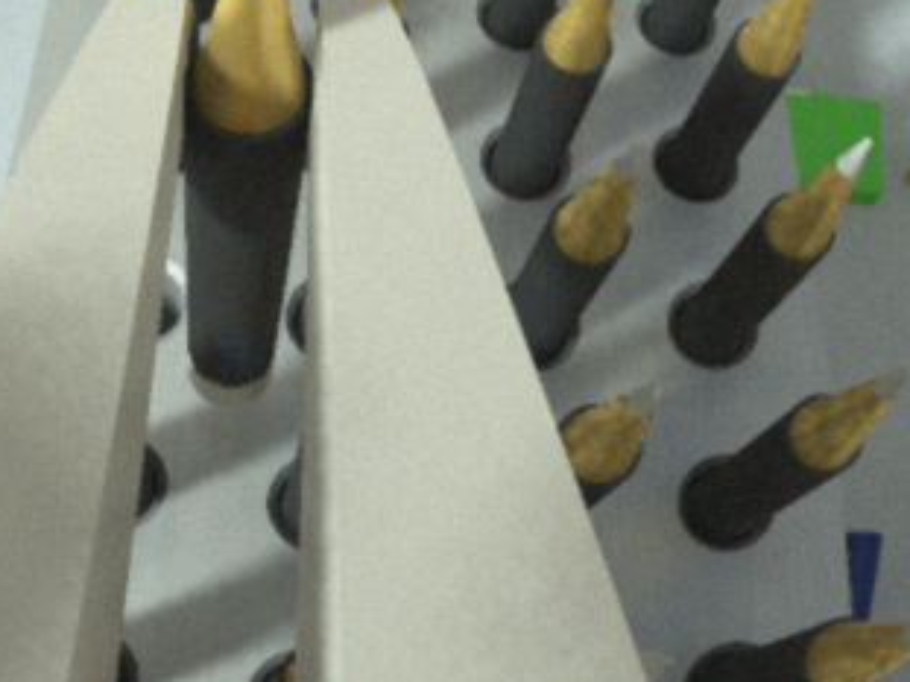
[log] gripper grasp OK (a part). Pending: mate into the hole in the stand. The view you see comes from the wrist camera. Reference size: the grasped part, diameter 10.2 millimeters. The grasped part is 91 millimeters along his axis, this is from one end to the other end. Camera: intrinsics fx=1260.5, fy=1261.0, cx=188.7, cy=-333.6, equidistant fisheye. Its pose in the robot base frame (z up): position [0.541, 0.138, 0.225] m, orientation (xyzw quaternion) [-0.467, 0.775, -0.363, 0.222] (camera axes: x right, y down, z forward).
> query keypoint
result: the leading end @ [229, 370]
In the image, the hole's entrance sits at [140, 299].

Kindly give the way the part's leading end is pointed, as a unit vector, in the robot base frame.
[0.00, 0.00, -1.00]
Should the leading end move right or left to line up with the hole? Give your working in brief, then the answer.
Leading end at [229, 370], hole at [140, 299]
Gap along the axis ≈ 15.6 mm
Pushed straight in, it lands at [227, 405]
Its miss has a component of 83.3 px right
Scale that way ≈ 7.41 px/mm
Offset = 83.3 / 7.41 = 11.2 mm
Answer: left
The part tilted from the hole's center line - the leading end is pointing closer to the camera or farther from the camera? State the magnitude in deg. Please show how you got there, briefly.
If it were straight, the part would be seen about 18° from end-on
It's seen about 19° from end-on
Its top leans 19 - 18 = 1° farther from the camera, so its leading end points closer to the camera
Answer: 1° closer
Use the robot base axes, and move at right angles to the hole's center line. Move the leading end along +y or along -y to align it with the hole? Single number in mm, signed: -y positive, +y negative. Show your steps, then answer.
Move right ≈ -11.3 mm, along [-0.44, -0.90, 0.00]
Move farther from the camera ≈ 16.4 mm, along [0.90, -0.44, 0.00]
y: -11.3 × -0.9 + 16.4 × -0.44 = 3.0 mm
Answer: -3.0
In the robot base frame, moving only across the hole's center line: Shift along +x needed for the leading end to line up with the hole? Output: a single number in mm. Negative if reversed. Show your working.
Move right ≈ -11.3 mm, along [-0.44, -0.90, 0.00]
Move farther from the camera ≈ 16.4 mm, along [0.90, -0.44, 0.00]
x: -11.3 × -0.44 + 16.4 × 0.9 = 19.7 mm
Answer: 19.7
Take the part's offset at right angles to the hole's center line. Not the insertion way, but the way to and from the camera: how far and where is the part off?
16.4 mm too close to the camera
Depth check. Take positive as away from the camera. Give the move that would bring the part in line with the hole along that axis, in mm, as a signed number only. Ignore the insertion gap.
+16.4
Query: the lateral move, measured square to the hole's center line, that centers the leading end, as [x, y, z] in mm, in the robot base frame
[19.6, 2.9, 0.0]
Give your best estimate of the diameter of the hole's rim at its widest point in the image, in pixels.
87
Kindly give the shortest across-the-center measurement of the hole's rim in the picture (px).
77
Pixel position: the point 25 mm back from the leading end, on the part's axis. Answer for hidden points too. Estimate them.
[234, 297]
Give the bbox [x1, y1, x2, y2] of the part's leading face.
[196, 340, 263, 401]
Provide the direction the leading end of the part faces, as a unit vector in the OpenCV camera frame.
[0.01, 0.77, 0.63]
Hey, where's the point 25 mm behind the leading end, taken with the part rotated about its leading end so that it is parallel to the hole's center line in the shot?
[235, 298]
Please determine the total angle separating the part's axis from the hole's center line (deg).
0
